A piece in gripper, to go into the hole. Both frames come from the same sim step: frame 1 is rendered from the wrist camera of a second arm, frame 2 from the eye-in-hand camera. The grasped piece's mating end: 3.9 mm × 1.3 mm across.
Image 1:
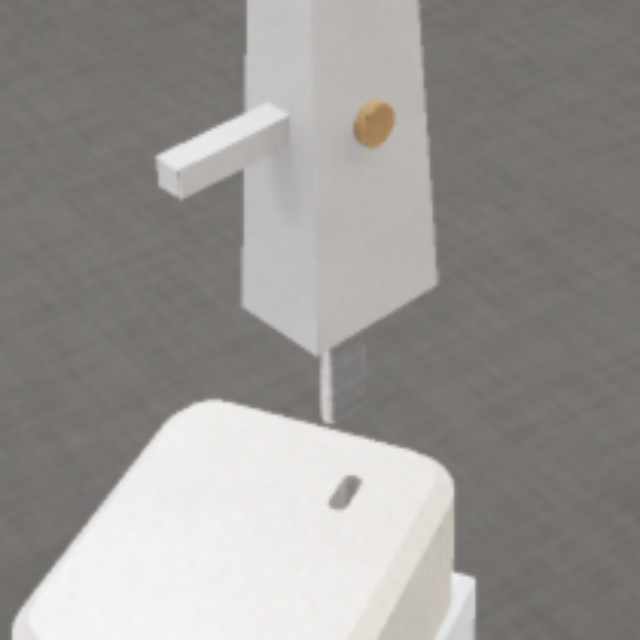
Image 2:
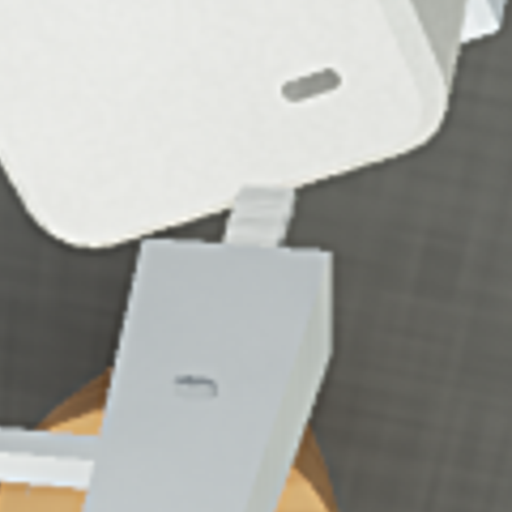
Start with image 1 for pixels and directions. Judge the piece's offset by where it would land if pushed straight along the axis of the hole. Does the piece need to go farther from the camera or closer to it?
Farther from the camera, by 2.0 mm.

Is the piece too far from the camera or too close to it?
Too close to the camera, by 2.0 mm.

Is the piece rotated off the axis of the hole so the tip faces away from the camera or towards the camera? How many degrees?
0.6° away

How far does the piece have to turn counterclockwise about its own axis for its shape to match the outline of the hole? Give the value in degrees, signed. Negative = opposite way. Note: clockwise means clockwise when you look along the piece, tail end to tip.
23.7

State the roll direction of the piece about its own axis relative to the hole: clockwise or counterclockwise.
Clockwise
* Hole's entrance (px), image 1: [345, 492]
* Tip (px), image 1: [343, 410]
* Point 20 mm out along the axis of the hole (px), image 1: [338, 293]
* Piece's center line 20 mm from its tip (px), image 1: [337, 192]
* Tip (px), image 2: [267, 193]
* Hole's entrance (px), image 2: [311, 85]
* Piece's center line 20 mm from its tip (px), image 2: [211, 388]
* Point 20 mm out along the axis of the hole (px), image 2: [260, 264]
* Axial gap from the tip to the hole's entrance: 10.3 mm
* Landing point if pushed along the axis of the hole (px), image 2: [292, 104]
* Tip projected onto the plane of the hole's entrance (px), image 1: [346, 509]
